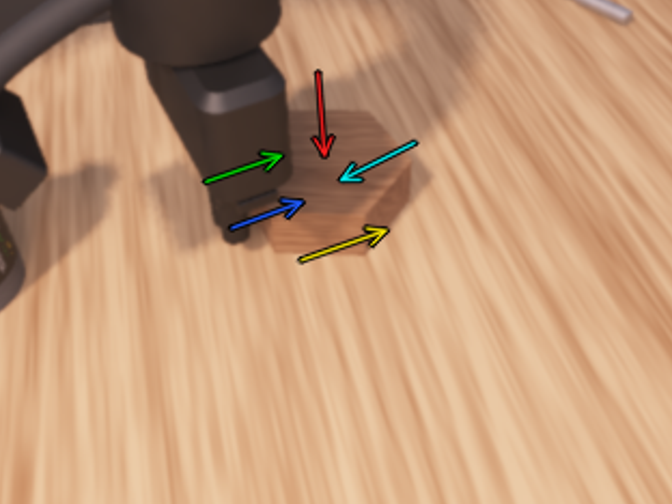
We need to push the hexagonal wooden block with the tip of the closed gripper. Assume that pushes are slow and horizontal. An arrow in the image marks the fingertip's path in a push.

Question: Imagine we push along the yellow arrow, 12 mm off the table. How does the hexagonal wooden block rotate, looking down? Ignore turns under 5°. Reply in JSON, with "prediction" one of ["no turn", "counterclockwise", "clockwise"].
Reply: {"prediction": "counterclockwise"}
